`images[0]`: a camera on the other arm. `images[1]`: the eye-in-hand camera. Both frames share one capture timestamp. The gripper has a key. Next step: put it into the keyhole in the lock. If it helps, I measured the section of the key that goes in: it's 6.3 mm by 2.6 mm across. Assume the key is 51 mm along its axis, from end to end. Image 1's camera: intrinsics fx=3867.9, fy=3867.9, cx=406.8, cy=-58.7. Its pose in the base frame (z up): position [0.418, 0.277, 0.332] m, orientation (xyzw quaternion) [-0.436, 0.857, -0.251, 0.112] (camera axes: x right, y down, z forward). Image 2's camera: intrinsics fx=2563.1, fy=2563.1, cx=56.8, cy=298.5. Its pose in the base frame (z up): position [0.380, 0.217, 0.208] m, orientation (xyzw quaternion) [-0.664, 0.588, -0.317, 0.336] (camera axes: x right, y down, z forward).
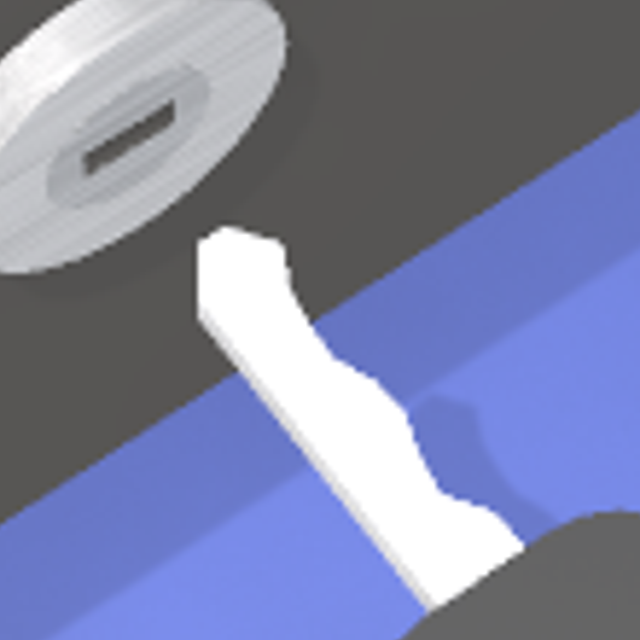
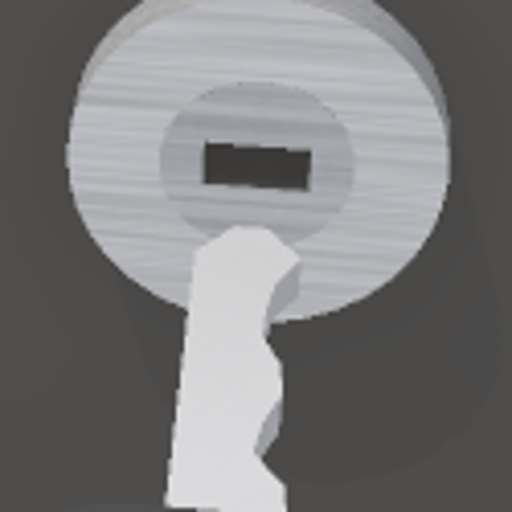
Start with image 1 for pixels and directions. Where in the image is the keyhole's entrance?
[128, 139]

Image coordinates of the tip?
[212, 244]

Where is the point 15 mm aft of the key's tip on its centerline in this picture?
[358, 428]

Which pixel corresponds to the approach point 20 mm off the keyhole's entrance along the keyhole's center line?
[318, 378]

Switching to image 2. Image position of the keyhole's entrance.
[256, 166]

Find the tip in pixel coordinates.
[249, 245]

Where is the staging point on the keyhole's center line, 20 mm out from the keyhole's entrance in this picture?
[240, 352]

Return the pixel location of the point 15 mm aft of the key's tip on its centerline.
[237, 395]

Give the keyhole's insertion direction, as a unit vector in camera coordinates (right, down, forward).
[0.11, -0.57, 0.82]

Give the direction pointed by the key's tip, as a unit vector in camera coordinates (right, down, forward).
[0.11, -0.57, 0.82]

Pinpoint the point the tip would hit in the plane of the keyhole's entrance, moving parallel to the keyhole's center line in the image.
[256, 166]

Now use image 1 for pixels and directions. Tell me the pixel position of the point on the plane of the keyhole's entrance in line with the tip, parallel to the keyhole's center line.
[128, 139]
